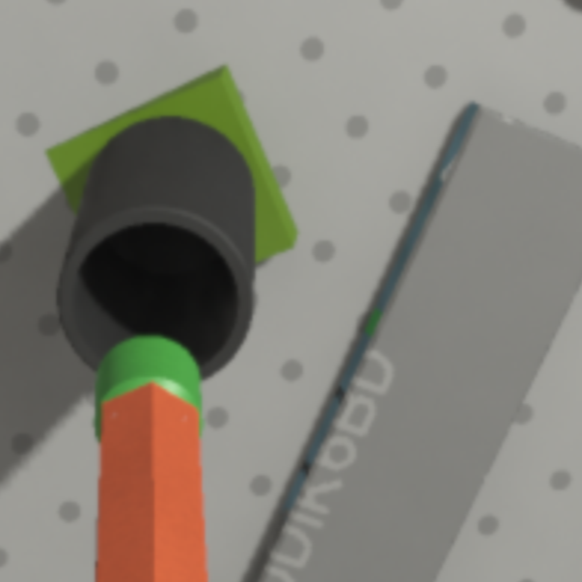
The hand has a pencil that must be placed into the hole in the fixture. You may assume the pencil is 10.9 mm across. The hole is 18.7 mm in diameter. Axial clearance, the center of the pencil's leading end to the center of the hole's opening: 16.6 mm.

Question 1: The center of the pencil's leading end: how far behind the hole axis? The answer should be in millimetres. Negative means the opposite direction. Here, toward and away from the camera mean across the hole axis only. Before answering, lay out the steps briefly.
Leading end at (148, 378), hole at (155, 302)
Gap along the axis ≈ 16.6 mm
Pushed straight in, it lands at (156, 321)
Its miss has a component of 19.4 px away from the viewer
Scale that way ≈ 8.33 px/mm
Offset = 19.4 / 8.33 = 2.3 mm
Answer: 2.3
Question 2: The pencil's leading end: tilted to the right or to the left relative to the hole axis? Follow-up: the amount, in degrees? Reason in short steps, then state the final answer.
Leading end at (148, 378)
30 mm back along its center line: (149, 529)
If it were straight, that would be at (130, 505)
The difference has a component of 22.4 px to the right
At about 10.95 px/mm, that's 22.4 / 10.95 = 2.0 mm
Its back end leans asin(2.0 / 30) = 4° that way, so its leading end points to the left
Answer: left, 4°
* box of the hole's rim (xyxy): [72, 222, 238, 379]
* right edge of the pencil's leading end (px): (190, 383)
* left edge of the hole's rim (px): (72, 290)
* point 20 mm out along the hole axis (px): (145, 370)
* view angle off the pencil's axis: 27°
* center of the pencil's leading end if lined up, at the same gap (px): (146, 357)
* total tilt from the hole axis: 6°
